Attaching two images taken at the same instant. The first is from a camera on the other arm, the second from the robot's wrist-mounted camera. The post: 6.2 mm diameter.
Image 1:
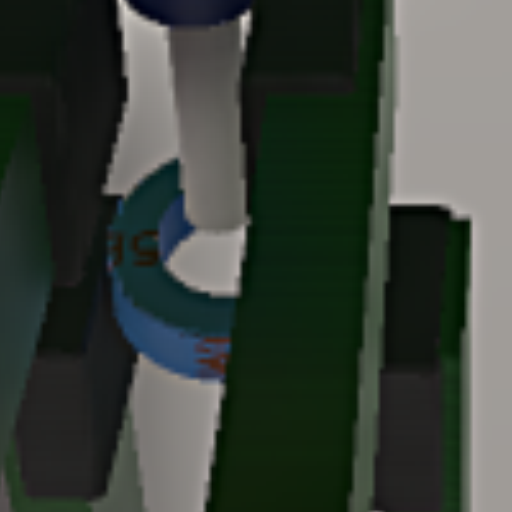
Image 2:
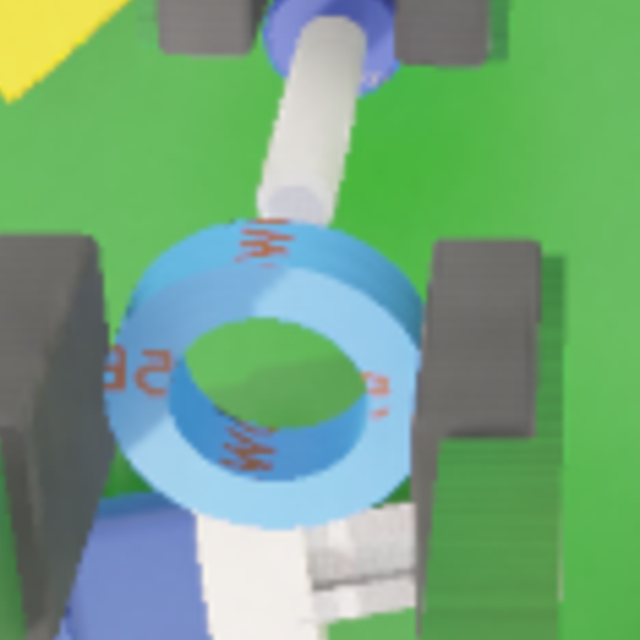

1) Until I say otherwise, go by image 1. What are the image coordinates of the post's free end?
[221, 213]
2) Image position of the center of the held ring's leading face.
[237, 232]
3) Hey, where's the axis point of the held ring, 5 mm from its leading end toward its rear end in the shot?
[239, 269]
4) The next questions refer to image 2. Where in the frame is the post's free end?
[294, 208]
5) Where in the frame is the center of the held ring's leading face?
[280, 350]
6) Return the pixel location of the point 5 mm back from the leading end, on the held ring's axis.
[270, 391]
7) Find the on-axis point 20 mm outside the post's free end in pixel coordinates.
[257, 367]
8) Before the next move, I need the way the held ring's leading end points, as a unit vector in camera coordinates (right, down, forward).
[0.00, -0.41, 0.91]
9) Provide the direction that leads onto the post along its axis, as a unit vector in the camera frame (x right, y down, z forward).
[-0.01, -0.43, 0.90]
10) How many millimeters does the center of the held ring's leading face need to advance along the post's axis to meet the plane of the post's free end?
9.6 mm
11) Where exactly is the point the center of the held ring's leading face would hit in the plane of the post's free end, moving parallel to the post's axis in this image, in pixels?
[297, 276]
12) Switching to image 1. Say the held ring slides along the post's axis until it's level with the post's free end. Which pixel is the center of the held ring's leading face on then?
[231, 159]
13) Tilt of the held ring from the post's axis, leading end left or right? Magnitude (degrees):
1° right
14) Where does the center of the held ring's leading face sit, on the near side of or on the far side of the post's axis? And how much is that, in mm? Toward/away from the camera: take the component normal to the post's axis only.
6.3 mm to the far side
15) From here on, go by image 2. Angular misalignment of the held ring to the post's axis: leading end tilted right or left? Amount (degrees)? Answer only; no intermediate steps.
1° right
